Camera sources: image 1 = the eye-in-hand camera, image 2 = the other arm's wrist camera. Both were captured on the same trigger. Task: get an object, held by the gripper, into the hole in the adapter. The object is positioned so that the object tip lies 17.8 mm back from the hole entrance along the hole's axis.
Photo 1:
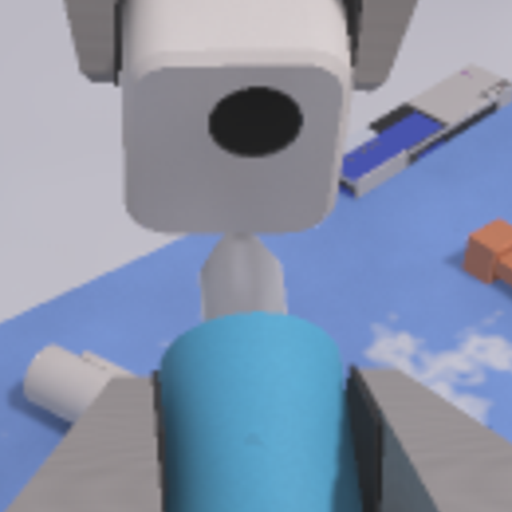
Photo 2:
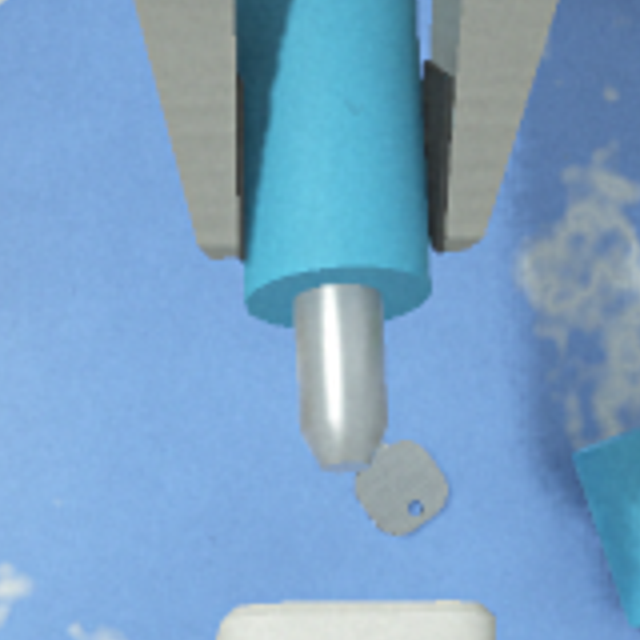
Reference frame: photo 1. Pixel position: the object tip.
(238, 246)
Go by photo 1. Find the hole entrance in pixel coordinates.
(255, 123)
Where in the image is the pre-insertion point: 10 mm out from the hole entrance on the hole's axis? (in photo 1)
(258, 176)
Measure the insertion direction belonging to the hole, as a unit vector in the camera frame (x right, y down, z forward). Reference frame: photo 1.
[0.01, -0.82, 0.58]
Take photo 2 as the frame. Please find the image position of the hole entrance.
(330, 612)
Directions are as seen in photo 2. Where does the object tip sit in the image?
(345, 467)
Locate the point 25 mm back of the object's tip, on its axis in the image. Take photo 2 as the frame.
(335, 259)
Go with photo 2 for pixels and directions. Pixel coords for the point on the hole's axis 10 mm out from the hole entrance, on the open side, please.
(328, 526)
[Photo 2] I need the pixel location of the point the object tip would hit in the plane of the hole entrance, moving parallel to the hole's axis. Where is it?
(348, 616)
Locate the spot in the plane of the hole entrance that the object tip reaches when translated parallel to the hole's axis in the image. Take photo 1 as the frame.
(233, 150)
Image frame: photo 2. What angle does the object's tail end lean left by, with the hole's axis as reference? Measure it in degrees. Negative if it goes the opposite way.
+2
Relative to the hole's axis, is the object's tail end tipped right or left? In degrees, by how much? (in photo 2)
2 degrees left
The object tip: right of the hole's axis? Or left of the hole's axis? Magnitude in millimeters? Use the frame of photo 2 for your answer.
2.1 mm right
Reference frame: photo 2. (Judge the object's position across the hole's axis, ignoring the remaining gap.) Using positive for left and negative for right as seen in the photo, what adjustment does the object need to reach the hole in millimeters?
+2.1 mm
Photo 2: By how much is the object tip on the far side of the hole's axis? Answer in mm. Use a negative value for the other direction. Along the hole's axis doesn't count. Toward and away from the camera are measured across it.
+5.3
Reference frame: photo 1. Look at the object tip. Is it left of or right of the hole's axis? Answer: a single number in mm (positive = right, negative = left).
-3.2
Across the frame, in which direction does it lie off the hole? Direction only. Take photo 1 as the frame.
left
